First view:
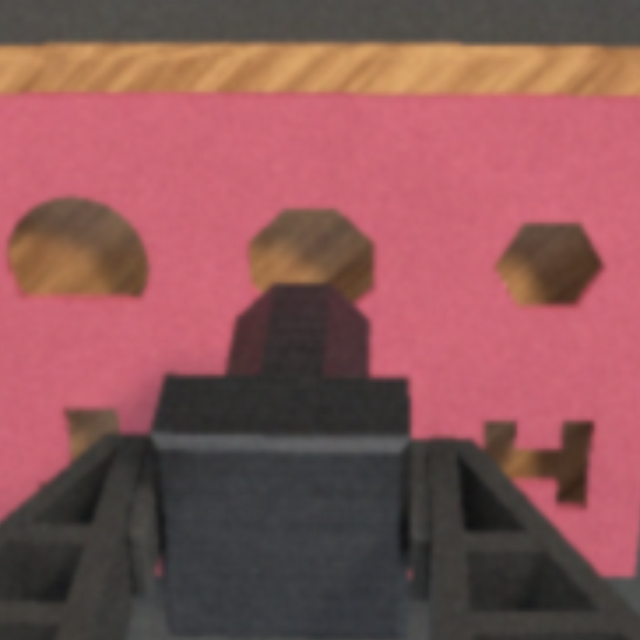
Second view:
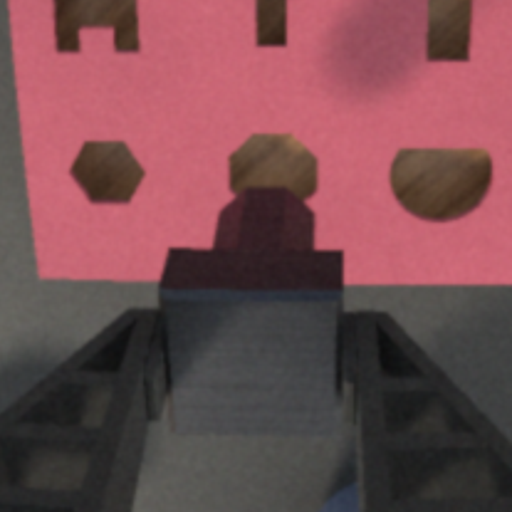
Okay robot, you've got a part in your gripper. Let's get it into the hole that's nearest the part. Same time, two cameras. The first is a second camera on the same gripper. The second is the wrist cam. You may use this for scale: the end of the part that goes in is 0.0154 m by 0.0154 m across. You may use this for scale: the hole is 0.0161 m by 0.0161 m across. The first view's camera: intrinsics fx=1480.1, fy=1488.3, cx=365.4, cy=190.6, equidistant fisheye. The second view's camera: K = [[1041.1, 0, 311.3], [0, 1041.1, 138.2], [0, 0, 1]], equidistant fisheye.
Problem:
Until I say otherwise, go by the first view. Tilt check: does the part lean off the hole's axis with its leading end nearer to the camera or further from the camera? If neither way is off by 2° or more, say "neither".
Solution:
neither
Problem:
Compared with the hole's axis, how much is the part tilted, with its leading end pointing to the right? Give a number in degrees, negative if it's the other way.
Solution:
0
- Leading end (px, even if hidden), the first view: (303, 340)
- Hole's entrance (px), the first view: (311, 266)
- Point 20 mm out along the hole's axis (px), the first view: (304, 343)
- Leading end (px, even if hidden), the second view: (267, 227)
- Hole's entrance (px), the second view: (273, 174)
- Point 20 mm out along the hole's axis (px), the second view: (267, 226)
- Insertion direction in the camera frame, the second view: [0.01, -0.39, 0.92]
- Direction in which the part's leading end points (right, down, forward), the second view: [0.01, -0.39, 0.92]
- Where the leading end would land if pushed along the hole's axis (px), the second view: (273, 176)
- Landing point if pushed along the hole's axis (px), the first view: (310, 264)
